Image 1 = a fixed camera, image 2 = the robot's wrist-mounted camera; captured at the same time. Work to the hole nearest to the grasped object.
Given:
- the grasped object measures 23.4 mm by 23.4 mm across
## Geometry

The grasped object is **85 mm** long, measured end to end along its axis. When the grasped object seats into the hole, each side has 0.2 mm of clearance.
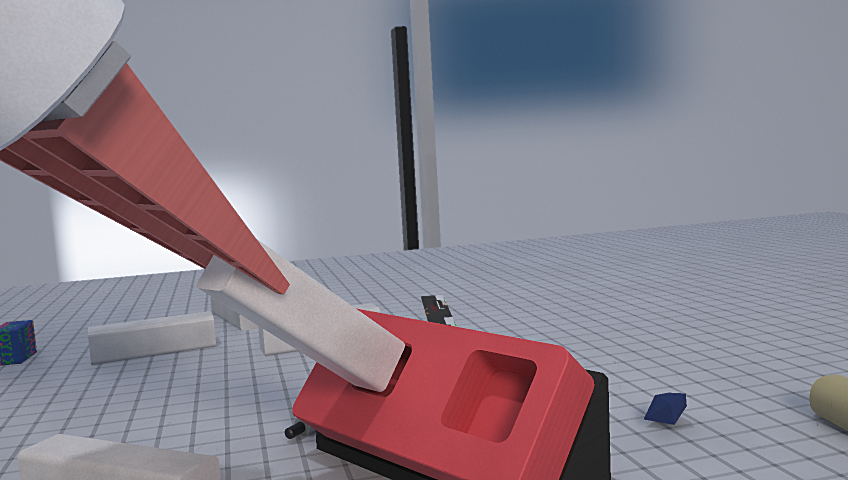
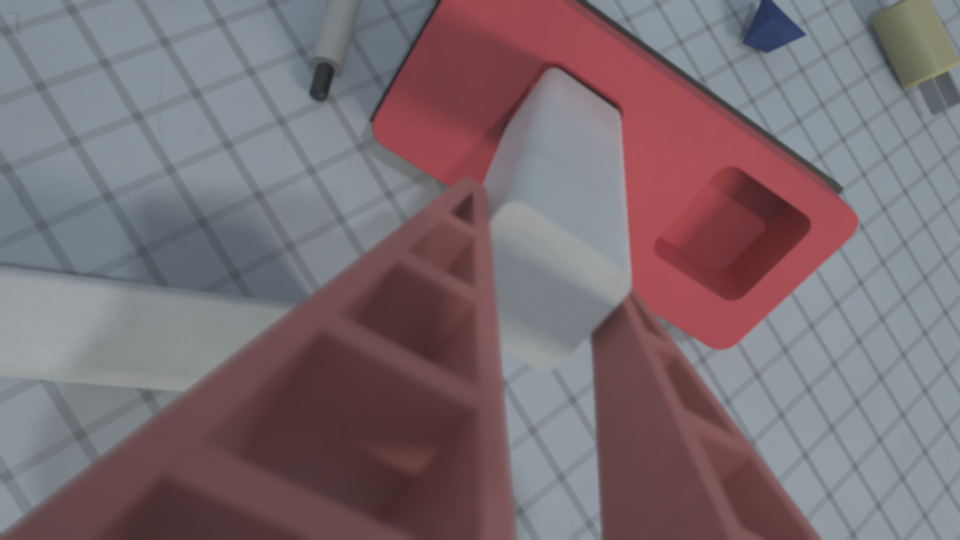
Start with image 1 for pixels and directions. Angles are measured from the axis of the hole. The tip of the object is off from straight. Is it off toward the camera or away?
toward

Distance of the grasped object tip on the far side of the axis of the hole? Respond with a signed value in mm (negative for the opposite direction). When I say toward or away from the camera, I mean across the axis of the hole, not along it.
0

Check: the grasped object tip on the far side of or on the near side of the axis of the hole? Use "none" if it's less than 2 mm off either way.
none

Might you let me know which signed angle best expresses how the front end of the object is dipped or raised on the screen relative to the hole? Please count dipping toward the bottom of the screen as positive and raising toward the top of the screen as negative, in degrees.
-4°

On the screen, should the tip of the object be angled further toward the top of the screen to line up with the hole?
No
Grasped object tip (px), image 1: (378, 363)
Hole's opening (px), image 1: (381, 366)
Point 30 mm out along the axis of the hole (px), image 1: (338, 332)
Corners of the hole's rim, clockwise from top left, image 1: (375, 338), (412, 346), (387, 396), (351, 385)
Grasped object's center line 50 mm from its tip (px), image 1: (293, 307)
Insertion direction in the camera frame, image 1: [0.56, 0.57, 0.60]
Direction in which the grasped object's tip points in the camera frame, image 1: [0.64, 0.53, 0.55]
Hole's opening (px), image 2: (560, 123)
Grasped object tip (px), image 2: (561, 126)
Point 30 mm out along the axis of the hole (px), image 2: (565, 163)
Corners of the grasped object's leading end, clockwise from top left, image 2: (551, 63), (625, 116), (570, 184), (500, 136)
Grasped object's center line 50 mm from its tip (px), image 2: (547, 202)
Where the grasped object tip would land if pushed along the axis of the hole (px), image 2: (561, 123)
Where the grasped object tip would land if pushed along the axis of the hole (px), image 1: (382, 366)

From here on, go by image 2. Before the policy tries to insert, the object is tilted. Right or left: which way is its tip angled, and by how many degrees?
Right, 5 degrees

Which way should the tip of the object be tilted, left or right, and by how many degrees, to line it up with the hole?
Left, 5 degrees
